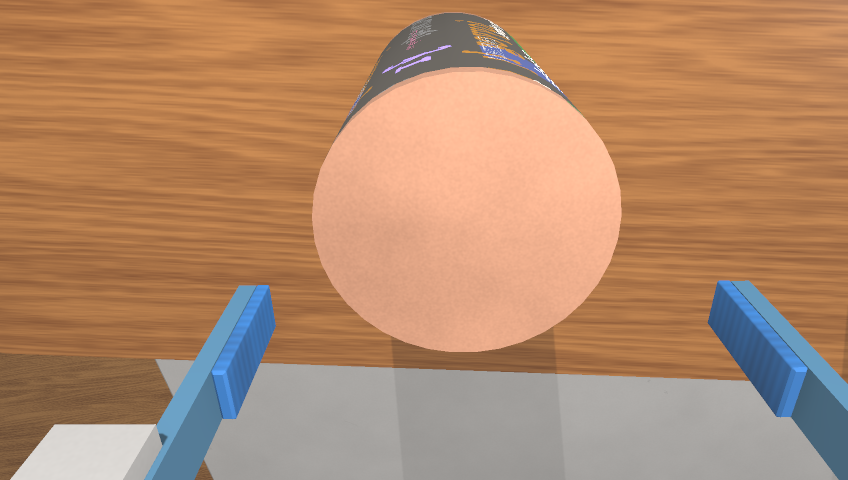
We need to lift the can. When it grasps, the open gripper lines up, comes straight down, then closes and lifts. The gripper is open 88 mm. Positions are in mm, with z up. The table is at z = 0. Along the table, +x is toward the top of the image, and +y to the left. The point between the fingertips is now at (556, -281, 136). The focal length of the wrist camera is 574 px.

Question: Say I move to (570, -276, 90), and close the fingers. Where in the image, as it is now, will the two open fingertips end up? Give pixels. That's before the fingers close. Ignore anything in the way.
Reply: (292, 165) and (629, 160)

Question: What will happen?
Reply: It's held firmly, and lifts cleanly.

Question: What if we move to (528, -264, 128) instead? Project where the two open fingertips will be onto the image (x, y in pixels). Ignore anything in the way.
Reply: (225, 385) and (598, 383)

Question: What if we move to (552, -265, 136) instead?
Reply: (202, 323) and (630, 320)

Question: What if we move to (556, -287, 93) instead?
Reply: (335, 218) and (665, 214)

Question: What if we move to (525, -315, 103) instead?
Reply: (441, 337) and (761, 335)
